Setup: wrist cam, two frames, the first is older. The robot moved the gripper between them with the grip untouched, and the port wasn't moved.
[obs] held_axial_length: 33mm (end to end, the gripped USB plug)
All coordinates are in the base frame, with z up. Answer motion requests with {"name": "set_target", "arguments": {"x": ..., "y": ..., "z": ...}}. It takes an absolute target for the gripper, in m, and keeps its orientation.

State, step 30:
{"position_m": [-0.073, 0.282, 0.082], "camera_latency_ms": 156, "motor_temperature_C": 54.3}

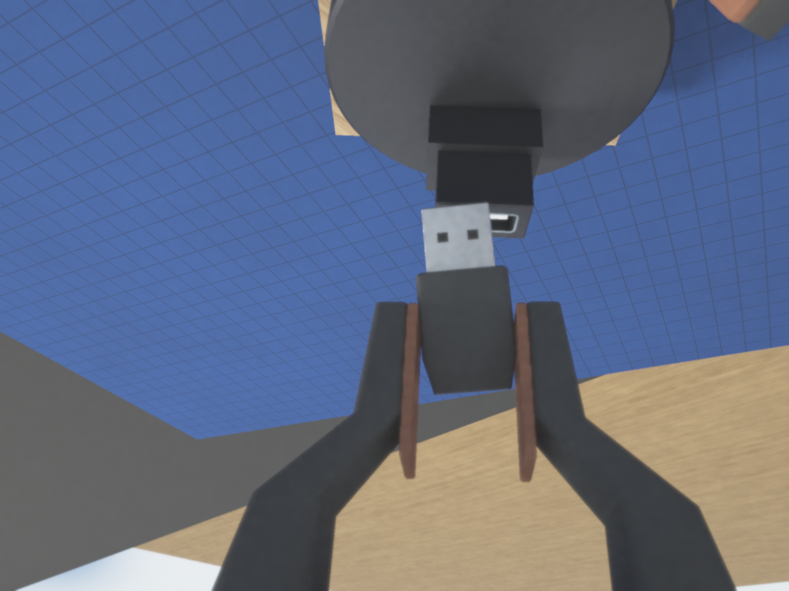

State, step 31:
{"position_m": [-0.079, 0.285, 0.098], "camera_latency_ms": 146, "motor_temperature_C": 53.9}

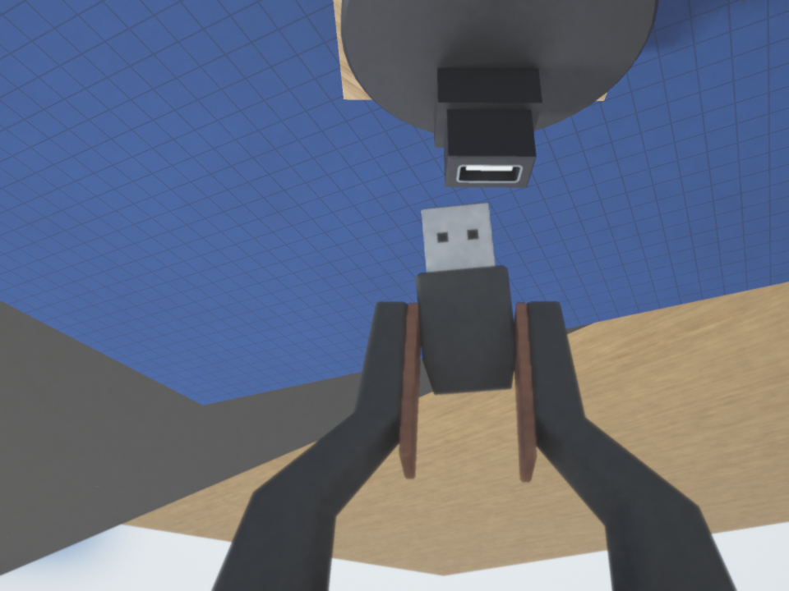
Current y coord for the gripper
0.285 m
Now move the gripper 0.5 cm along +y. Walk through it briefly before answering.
Now at [-0.079, 0.285, 0.098]
Move by [0.000, 0.005, 0.000]
x: -0.079 + 0.000 = -0.079
y: 0.285 + 0.005 = 0.290
z: 0.098 + 0.000 = 0.098
Answer: {"name": "set_target", "arguments": {"x": -0.079, "y": 0.290, "z": 0.098}}
